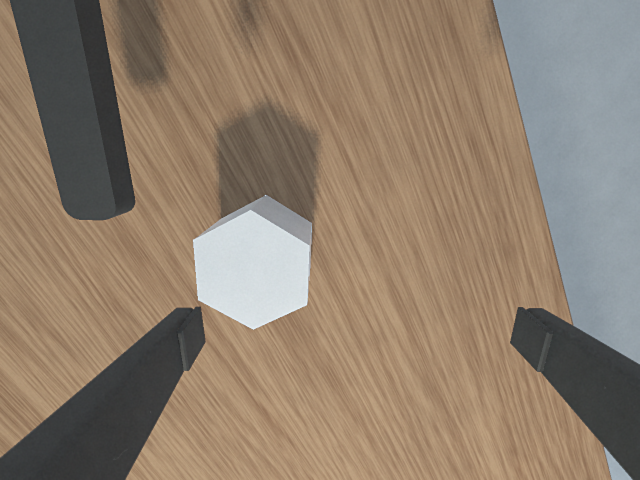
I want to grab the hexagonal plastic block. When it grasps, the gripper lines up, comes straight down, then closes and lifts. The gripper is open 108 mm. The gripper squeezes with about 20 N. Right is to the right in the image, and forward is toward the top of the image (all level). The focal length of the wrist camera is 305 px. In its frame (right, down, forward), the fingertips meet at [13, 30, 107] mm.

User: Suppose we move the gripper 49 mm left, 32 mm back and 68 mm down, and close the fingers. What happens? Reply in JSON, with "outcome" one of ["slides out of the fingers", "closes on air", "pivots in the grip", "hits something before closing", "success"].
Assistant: {"outcome": "slides out of the fingers"}

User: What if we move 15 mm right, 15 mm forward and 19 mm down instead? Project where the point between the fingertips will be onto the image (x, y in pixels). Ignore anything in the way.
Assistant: [392, 263]

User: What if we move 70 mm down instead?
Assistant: [344, 254]

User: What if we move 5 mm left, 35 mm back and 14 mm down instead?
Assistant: [338, 375]

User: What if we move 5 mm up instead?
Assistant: [359, 332]
